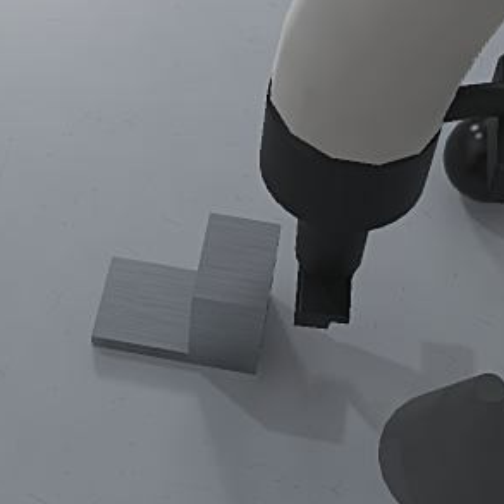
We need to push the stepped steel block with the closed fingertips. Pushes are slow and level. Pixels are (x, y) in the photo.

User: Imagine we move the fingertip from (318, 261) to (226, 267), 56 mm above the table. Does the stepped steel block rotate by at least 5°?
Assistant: No.

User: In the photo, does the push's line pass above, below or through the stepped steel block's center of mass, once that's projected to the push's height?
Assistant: Through it

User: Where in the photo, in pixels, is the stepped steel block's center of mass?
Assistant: (217, 297)

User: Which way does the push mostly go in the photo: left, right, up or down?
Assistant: left
